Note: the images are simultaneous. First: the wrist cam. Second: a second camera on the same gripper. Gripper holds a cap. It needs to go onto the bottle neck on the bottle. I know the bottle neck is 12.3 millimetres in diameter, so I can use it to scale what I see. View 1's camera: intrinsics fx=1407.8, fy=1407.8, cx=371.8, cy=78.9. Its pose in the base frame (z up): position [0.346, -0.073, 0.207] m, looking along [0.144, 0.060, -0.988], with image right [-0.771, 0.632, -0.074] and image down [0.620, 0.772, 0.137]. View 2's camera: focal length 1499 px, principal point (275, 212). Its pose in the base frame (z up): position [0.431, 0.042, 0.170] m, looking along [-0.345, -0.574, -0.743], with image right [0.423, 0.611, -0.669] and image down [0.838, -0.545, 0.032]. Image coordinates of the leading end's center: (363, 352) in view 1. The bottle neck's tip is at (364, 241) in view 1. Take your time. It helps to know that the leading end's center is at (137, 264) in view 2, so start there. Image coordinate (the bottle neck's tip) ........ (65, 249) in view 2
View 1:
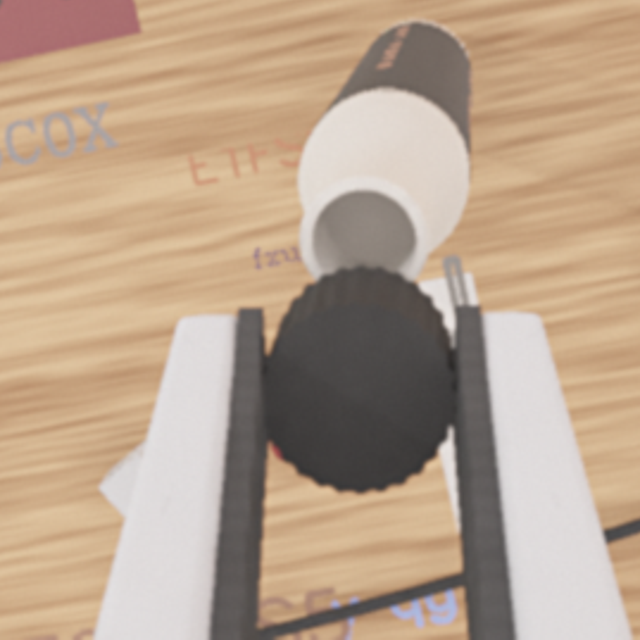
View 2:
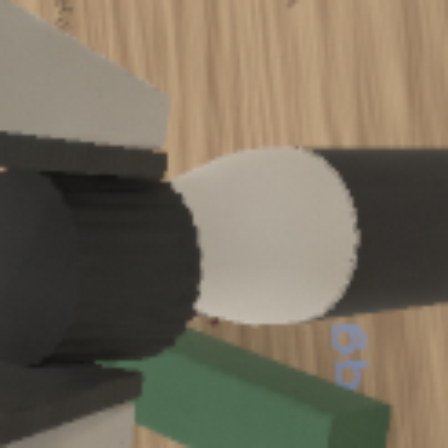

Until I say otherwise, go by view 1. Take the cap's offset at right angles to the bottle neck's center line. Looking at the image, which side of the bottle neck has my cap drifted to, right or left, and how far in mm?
Right, 2.8 mm

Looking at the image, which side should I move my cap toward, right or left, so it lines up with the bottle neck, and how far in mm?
Left, 2.8 mm

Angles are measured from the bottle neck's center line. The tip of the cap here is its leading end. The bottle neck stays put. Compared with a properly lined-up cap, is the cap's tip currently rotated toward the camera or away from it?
The tip is rotated 2° away from the camera.

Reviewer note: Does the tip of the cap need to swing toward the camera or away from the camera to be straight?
The tip needs to swing 2° toward the camera.

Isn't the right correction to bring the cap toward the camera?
Yes

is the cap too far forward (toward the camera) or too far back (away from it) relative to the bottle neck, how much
too far back, 10.4 mm
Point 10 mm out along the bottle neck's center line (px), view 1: (355, 269)
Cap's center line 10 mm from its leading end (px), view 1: (359, 386)
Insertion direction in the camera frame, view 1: [0.07, -0.14, 0.99]
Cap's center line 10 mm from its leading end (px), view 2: (49, 266)
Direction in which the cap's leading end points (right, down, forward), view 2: [0.69, 0.01, 0.73]
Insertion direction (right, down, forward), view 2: [0.67, -0.03, 0.74]
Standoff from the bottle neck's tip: 0.6 mm
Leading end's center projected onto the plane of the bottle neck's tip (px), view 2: (142, 264)
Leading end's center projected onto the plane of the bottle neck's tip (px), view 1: (364, 350)

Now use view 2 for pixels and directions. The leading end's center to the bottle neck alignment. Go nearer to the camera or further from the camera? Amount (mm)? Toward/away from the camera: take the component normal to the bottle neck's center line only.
10.6 mm further
